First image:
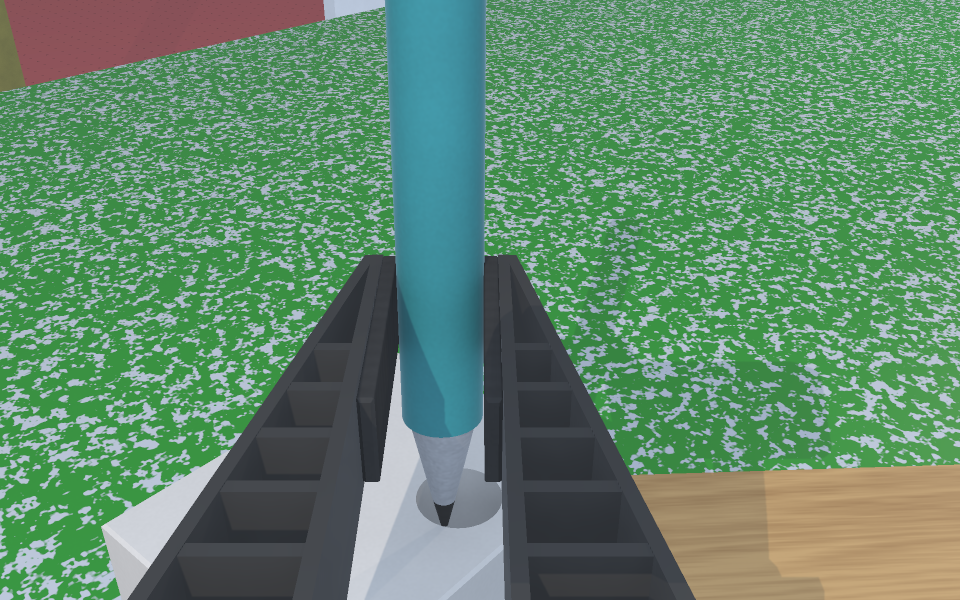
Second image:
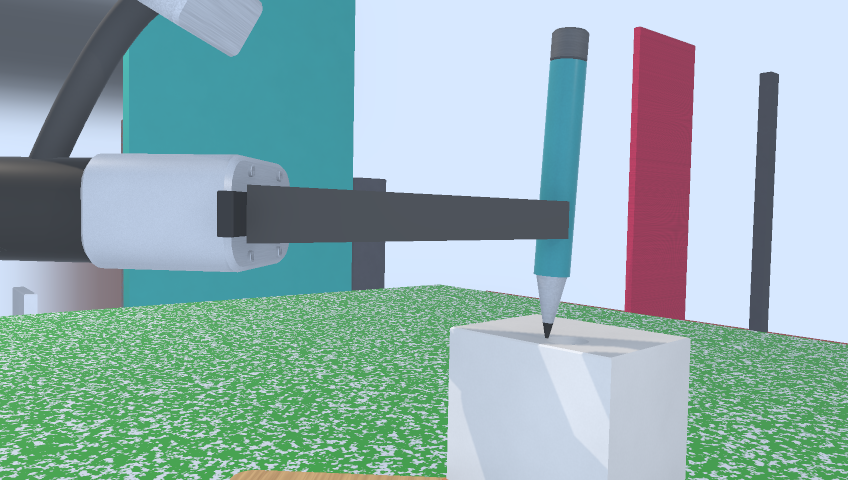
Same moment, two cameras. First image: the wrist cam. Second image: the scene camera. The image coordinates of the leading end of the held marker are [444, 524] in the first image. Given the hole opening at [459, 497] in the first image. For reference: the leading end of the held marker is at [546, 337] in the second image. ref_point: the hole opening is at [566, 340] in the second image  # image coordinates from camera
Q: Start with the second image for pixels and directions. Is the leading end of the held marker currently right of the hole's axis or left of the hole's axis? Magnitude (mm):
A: Left, 7.9 mm

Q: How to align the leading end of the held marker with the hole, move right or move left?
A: Right

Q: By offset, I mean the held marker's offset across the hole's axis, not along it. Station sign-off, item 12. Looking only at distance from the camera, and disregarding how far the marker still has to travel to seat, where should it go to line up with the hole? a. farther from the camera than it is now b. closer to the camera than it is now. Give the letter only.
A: b

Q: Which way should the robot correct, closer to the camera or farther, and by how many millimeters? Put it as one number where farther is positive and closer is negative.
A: -1.9 mm

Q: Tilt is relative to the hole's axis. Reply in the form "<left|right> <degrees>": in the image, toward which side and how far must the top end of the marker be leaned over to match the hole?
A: left 3

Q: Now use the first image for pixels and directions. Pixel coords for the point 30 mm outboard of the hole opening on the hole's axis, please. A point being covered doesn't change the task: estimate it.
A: [457, 373]

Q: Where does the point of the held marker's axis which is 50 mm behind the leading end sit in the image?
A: [440, 293]

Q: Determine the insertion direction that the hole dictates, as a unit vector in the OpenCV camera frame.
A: [0.00, 0.86, 0.51]

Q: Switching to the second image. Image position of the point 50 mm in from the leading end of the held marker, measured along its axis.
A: [556, 215]

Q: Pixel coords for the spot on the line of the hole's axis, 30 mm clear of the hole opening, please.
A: [568, 265]

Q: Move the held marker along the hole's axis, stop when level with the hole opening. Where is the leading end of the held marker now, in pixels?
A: [546, 338]

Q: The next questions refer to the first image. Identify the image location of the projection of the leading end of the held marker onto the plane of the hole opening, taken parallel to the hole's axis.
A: [444, 524]

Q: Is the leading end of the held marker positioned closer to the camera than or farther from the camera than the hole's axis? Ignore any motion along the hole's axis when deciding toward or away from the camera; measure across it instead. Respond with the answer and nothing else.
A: Closer

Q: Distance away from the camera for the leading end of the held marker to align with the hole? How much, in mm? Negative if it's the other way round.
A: +7.6

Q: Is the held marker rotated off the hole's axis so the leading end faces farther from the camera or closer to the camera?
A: Closer

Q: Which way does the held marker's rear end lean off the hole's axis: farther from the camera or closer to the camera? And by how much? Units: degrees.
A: Farther, 3 deg
